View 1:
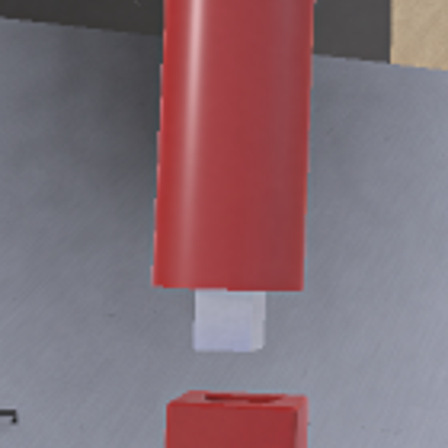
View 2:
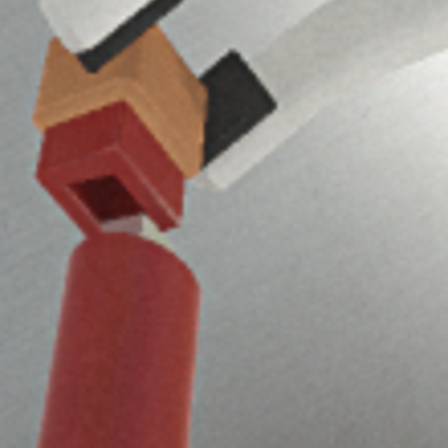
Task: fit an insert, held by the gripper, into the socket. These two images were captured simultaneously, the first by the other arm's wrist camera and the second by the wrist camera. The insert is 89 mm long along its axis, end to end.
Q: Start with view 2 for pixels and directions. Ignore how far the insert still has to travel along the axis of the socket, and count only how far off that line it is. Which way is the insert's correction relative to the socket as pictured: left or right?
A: Left
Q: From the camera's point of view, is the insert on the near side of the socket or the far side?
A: The near side.
